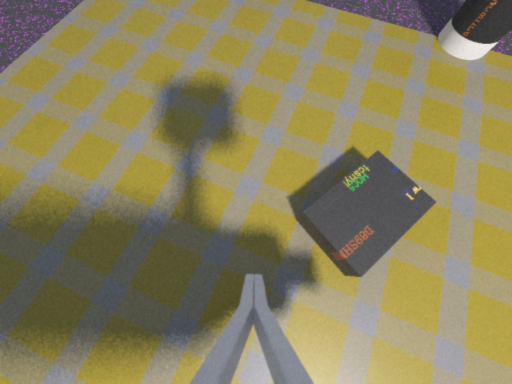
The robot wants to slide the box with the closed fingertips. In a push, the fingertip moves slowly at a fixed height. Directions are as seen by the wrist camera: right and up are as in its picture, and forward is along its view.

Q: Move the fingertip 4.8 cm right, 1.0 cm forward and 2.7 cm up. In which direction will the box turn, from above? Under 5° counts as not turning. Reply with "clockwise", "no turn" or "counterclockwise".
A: no turn

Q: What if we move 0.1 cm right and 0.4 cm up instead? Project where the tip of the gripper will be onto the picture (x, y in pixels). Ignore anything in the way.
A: (255, 276)

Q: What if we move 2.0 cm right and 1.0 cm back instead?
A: (293, 292)

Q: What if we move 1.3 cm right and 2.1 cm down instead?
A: (277, 321)

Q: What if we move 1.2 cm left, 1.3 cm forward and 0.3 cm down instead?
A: (235, 279)

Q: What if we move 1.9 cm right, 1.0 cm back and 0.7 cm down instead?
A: (291, 307)

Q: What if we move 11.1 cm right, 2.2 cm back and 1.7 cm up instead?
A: (502, 268)

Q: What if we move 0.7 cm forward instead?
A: (254, 279)
